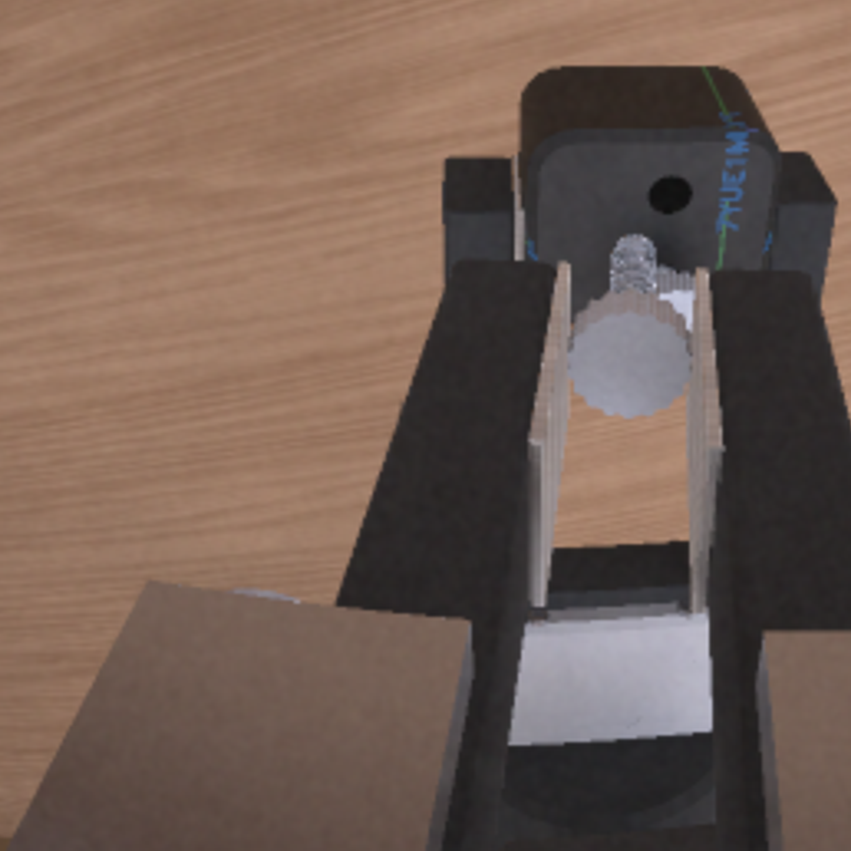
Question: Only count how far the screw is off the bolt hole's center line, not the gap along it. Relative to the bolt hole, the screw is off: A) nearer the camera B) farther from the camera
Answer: A
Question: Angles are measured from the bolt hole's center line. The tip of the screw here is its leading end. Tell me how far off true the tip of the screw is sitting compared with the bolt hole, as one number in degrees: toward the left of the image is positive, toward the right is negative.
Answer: -6.9°
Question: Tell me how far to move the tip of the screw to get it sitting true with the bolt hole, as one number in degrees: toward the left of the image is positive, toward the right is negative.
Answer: 6.9°
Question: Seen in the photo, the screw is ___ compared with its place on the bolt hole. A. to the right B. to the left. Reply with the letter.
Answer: B
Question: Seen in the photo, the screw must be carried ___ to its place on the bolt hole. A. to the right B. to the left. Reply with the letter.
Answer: A
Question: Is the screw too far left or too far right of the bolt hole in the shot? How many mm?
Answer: Left, 7.6 mm
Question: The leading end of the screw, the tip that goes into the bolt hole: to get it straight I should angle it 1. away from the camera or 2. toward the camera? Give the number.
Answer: 2
